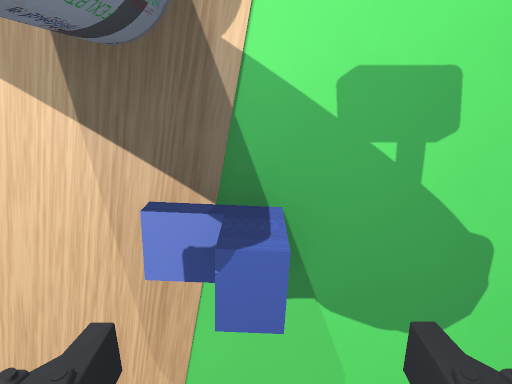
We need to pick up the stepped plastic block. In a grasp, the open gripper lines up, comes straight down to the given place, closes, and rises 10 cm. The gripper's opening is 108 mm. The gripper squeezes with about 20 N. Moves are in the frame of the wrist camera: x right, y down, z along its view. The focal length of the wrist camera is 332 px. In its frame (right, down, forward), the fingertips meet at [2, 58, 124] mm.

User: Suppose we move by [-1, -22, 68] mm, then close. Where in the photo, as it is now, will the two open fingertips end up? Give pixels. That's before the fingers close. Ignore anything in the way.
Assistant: [165, 254] and [350, 253]

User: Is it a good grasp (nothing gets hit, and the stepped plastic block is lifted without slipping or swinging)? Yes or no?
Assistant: Yes

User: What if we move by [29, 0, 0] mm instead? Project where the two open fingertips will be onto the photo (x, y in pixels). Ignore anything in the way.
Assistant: [196, 347] and [485, 347]

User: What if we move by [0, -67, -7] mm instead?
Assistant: [110, 169] and [415, 166]
